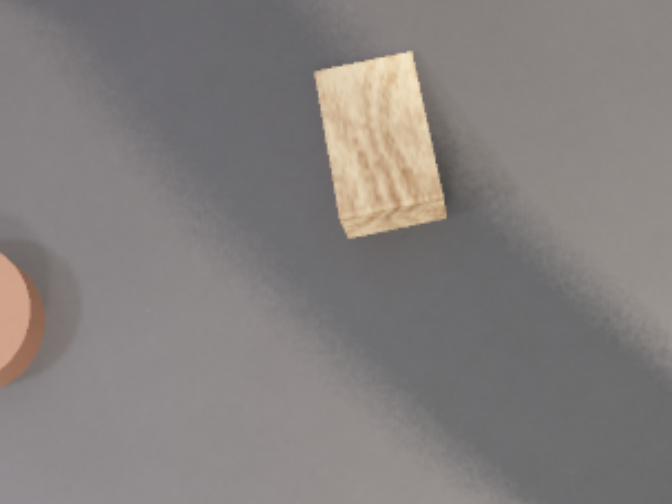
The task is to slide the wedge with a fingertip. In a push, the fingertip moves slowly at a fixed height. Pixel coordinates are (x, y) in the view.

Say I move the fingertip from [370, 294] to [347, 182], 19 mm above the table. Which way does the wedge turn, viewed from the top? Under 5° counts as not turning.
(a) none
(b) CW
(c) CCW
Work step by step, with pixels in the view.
In the view, it goes mostly up.
The center of mass is at [383, 160]. Projected to the push's height, it's at [381, 153].
The push's line passes left of the center of mass.
Pushing up, left of the center of mass, turns it clockwise.
Answer: b
